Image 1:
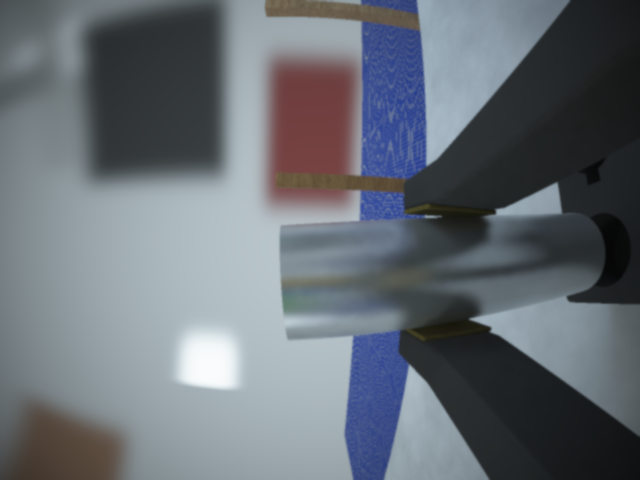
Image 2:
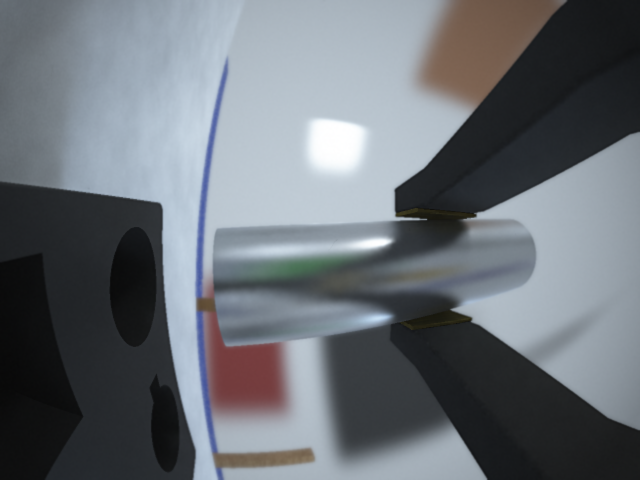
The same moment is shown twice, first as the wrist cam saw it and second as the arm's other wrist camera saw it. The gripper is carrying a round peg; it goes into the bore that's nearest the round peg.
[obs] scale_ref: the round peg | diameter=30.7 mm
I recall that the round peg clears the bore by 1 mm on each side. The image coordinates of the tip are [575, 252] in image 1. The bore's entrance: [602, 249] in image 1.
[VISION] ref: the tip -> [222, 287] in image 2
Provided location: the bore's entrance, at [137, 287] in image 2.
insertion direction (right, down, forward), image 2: [-0.96, -0.03, -0.26]
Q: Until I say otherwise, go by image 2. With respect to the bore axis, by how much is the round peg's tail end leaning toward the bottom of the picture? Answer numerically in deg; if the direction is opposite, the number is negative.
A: -5
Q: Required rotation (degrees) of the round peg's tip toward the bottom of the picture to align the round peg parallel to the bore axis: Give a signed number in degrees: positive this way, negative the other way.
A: -5
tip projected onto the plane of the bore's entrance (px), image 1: [604, 252]
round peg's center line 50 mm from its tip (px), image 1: [480, 265]
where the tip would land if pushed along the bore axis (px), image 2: [135, 283]
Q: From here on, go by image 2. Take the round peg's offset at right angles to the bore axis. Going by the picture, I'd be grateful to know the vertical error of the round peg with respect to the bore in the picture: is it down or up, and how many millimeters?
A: Up, 0.9 mm
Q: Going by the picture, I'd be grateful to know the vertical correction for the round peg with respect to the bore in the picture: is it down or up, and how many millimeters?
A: Down, 0.9 mm
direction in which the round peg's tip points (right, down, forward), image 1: [1.00, -0.06, 0.07]
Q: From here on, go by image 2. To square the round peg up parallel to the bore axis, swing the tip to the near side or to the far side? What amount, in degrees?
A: near side, 1°
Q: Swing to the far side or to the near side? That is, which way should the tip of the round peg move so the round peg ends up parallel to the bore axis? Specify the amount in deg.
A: near side, 1°
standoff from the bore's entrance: 2.48 cm
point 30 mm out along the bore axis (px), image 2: [242, 291]
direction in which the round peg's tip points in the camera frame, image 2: [-0.96, 0.06, -0.26]
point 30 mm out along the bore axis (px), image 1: [565, 249]
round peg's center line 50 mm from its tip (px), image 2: [395, 271]
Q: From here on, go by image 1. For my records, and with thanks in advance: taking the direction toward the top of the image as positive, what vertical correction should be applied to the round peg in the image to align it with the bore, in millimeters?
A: +1.2 mm
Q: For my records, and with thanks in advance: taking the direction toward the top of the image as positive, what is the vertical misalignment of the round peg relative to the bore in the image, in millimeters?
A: -1.2 mm
